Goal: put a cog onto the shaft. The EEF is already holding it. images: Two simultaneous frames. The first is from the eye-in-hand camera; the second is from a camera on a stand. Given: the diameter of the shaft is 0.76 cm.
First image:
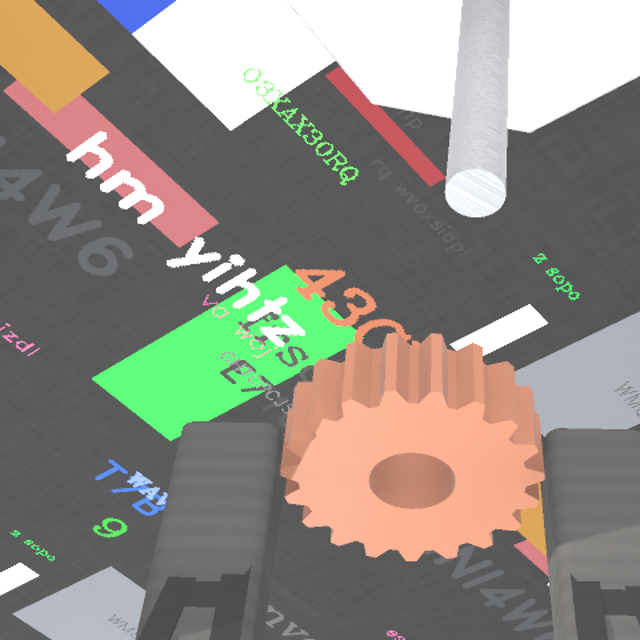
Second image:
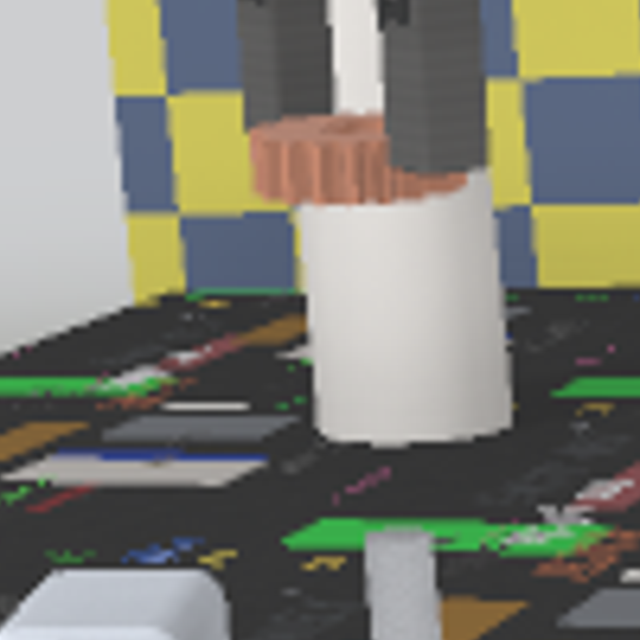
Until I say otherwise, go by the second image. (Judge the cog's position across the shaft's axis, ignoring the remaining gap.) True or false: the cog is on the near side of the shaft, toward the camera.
False

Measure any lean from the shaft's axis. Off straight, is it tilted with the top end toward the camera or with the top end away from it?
Top toward

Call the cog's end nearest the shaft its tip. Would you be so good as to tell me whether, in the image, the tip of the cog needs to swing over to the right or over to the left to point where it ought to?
It needs to swing 1.7° over to the right.
